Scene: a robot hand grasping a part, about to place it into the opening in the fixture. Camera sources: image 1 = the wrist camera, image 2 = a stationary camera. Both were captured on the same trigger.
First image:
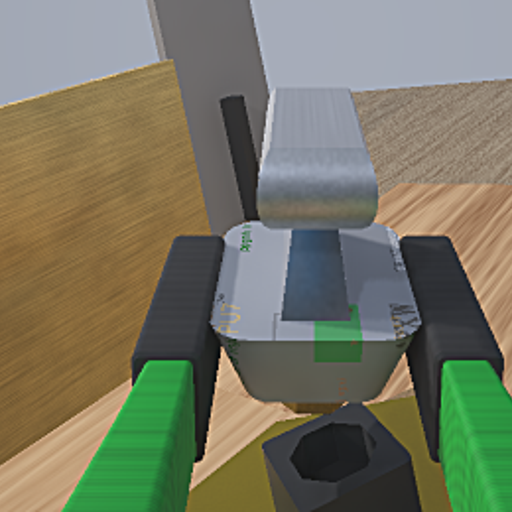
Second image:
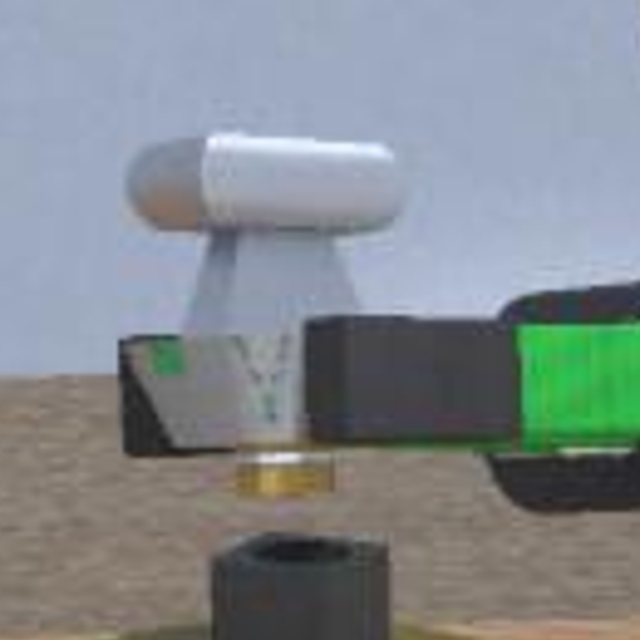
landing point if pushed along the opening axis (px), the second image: [286, 559]
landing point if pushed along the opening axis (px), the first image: [323, 436]
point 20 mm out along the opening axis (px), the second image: [298, 418]
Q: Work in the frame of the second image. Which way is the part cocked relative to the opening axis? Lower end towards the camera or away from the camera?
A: towards
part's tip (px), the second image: [285, 496]
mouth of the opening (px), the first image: [333, 450]
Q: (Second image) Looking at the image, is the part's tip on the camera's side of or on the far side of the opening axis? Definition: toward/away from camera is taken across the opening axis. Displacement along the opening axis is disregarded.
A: camera's side
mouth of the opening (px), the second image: [300, 552]
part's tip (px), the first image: [312, 387]
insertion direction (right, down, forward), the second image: [-0.03, 0.96, 0.29]
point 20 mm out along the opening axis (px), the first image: [310, 341]
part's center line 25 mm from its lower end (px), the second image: [276, 323]
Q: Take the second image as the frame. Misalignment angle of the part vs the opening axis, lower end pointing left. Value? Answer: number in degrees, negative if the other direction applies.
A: -2.1
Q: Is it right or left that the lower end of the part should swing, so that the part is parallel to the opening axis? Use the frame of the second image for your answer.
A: left
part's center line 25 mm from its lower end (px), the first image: [313, 257]
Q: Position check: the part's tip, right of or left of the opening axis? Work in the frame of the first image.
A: left
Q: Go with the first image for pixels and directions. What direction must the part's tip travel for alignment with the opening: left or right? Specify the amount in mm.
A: 1.2 mm right
